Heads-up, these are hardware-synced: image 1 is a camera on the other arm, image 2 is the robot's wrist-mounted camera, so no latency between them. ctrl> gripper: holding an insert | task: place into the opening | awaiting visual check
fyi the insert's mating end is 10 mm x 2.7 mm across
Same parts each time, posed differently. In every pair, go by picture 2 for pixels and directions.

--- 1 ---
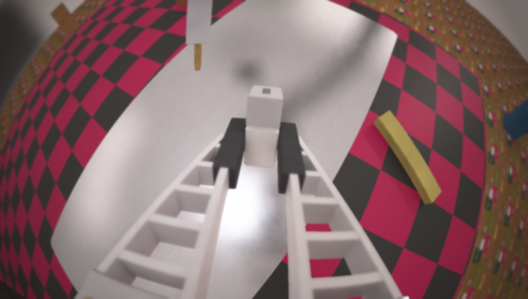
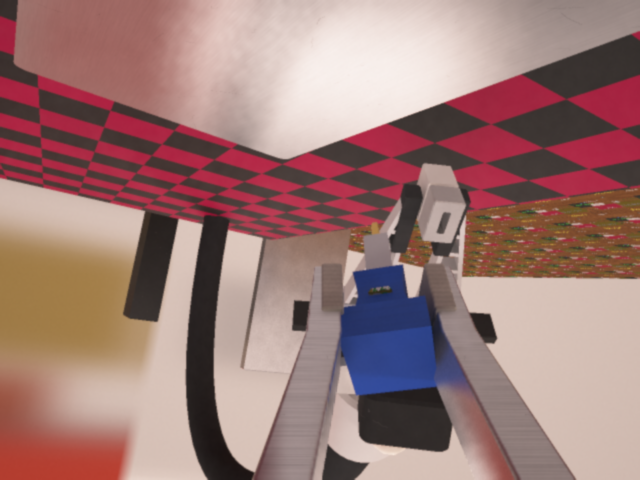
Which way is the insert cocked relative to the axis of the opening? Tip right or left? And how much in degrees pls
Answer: right, 1°
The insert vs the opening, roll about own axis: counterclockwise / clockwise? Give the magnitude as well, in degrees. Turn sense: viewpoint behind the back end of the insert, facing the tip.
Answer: counterclockwise, 19°
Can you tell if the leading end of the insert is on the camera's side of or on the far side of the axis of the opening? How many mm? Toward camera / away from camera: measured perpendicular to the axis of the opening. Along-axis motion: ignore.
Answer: camera's side, 9.7 mm
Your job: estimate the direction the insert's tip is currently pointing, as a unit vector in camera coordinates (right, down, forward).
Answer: [0.02, -0.63, 0.77]

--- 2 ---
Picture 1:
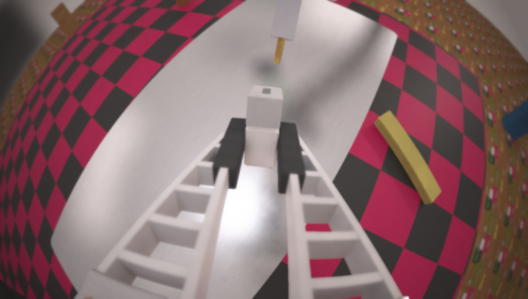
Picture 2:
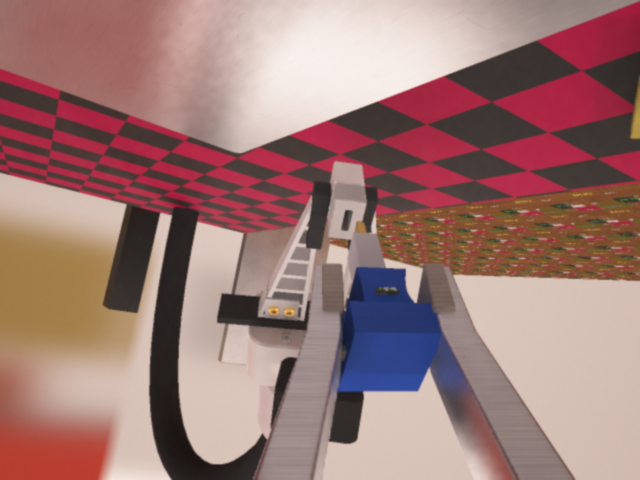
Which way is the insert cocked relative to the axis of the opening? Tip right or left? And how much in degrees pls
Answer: left, 5°
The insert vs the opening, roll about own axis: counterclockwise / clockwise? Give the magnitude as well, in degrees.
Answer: counterclockwise, 1°
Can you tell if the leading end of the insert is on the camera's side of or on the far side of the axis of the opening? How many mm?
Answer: camera's side, 4.2 mm
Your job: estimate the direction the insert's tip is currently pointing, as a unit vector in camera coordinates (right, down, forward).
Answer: [-0.09, -0.65, 0.76]

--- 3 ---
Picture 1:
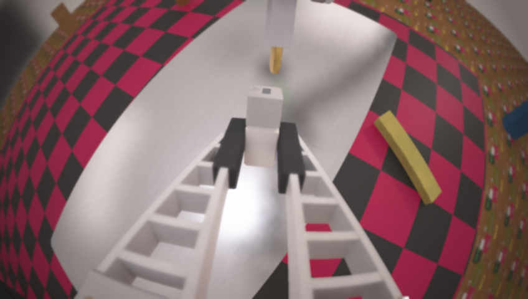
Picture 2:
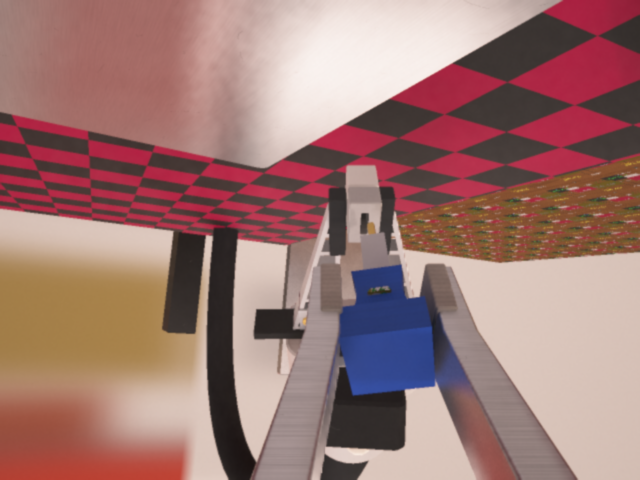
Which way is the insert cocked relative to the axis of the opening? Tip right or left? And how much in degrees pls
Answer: 0°
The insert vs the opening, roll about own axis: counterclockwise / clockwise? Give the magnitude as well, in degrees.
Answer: counterclockwise, 11°
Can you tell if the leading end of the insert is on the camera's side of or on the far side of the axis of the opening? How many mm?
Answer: camera's side, 2.3 mm
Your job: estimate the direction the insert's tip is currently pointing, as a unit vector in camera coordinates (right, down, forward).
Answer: [0.00, -0.64, 0.77]

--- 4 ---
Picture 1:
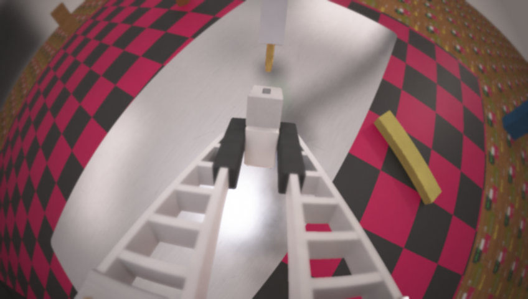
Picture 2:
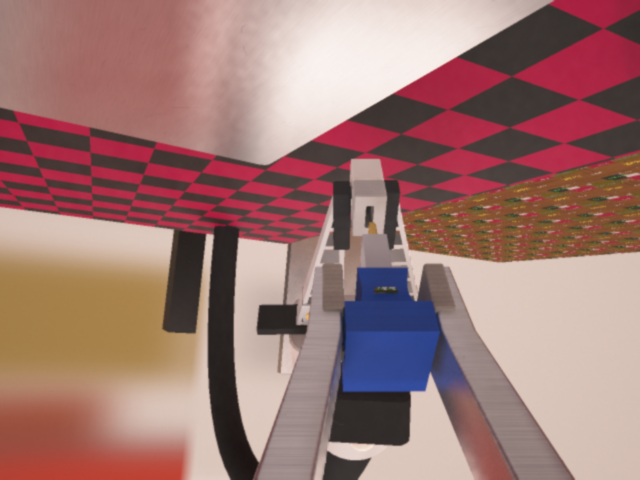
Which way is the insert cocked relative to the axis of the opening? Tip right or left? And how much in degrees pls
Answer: 0°
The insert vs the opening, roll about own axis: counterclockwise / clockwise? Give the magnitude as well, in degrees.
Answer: 0°
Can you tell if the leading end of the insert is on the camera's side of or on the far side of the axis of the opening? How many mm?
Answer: 0.0 mm
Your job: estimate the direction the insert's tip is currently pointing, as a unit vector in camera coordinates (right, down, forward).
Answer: [0.00, -0.64, 0.77]
